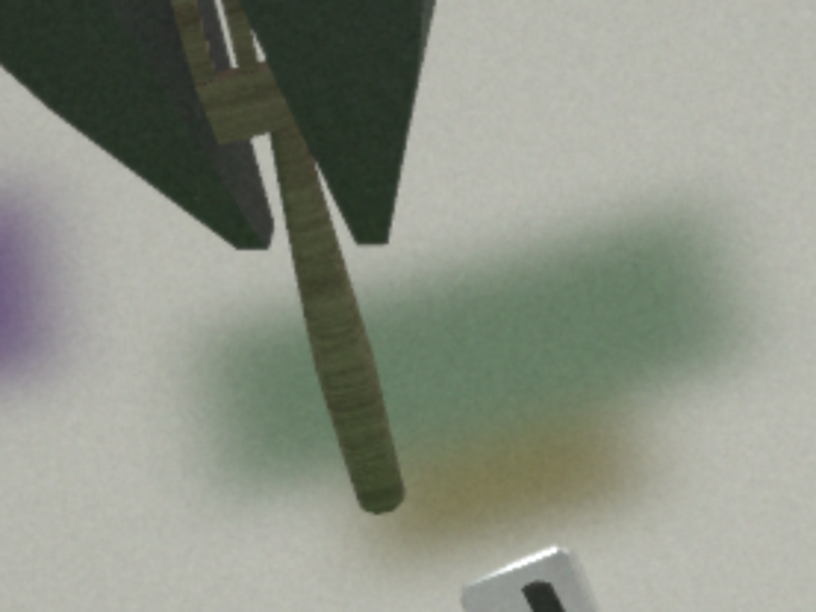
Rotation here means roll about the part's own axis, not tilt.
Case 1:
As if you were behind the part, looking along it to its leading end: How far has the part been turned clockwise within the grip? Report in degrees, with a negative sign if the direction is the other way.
-19
